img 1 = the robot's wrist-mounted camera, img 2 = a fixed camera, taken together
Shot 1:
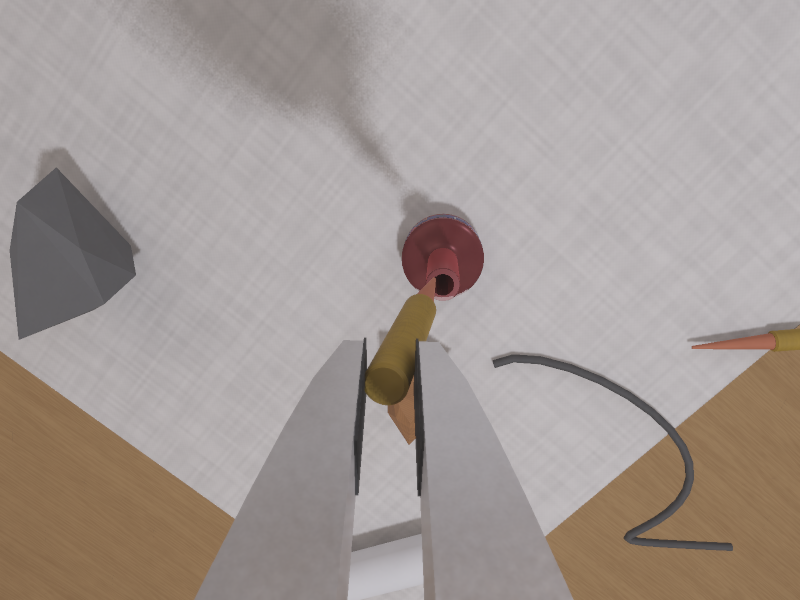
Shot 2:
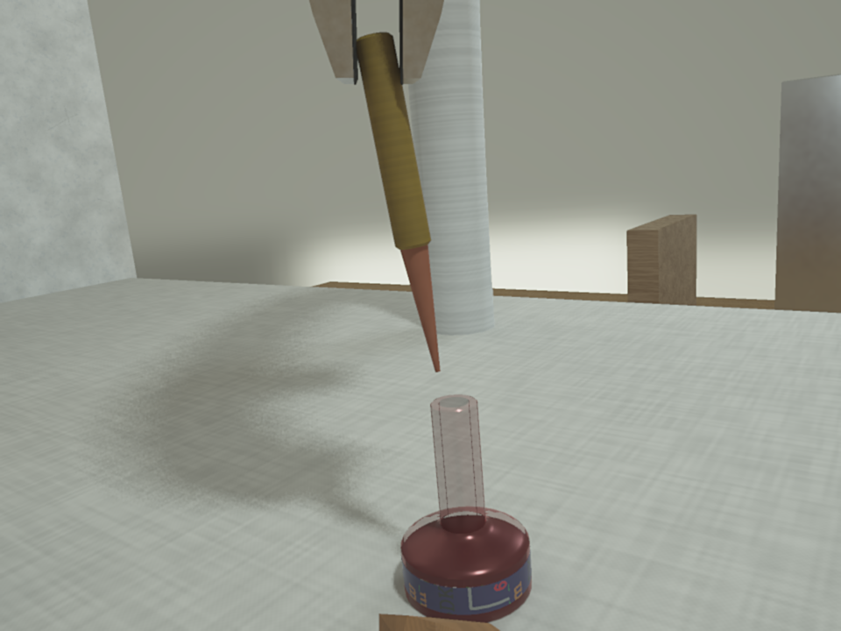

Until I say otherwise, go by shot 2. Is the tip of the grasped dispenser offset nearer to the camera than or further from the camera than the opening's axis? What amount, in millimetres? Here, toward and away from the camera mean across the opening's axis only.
further, 4.7 mm
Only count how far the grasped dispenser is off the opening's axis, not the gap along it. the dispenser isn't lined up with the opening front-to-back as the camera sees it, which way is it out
back, away from the camera
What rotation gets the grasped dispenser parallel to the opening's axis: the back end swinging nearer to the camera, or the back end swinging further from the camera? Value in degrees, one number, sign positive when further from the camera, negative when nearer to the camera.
0
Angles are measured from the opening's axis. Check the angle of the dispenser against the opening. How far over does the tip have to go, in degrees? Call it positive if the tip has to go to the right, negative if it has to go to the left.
-6°
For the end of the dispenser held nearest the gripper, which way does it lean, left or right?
left
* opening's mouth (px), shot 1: (442,284)
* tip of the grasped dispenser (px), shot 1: (433,279)
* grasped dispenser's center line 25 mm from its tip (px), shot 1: (426,295)
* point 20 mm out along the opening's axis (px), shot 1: (443,297)
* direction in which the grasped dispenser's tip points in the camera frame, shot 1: [0.17, -0.28, 0.94]
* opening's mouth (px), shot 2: (453,402)
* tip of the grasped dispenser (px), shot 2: (437,371)
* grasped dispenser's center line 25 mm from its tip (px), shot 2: (424,300)
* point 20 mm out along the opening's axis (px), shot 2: (449,344)
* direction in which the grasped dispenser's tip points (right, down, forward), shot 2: [0.19, 0.96, 0.21]
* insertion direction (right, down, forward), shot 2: [0.08, 0.97, 0.22]
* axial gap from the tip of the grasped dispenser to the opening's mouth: 9.7 mm
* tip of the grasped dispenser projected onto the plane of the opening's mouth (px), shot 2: (440,398)
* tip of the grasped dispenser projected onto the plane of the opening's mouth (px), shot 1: (434,274)
